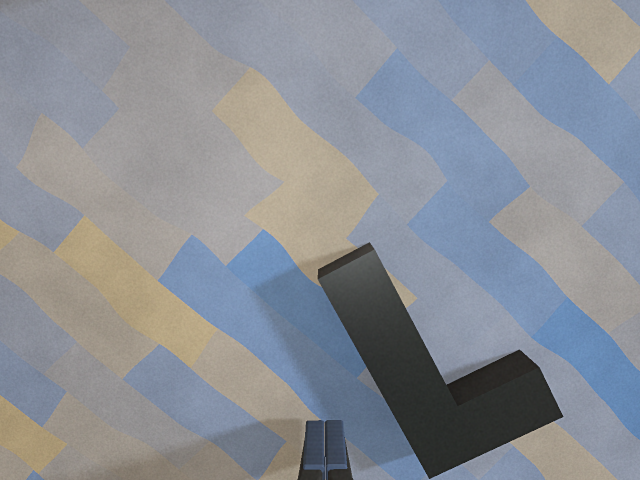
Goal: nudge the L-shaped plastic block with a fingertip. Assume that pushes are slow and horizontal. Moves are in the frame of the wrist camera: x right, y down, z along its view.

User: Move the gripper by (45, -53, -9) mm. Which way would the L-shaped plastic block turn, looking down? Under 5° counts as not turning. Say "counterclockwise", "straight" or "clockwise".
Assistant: clockwise
